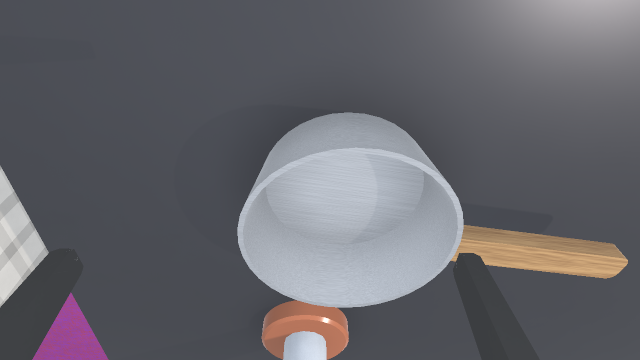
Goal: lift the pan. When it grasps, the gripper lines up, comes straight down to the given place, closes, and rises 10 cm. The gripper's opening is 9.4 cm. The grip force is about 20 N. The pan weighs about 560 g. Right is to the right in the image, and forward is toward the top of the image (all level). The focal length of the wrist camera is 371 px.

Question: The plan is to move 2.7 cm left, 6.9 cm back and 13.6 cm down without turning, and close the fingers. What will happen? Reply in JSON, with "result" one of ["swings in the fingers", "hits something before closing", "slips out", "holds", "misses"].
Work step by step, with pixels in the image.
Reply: Open fingertips: (184, 167) and (329, 169)
Their height above the table: 2.5 cm
Way in: clear.
The fingers overlap it by 3.2 cm from their tips.
Width at the pads: 1.4 cm
Once gripped, the pads press on it about 30° from head-on.
Weight: about 560 g
Center of mass: (357, 206), 7.5 cm horizontally from the middle of where it's gripped
That's more twist than the pads can resist.
Answer: {"result": "swings in the fingers"}
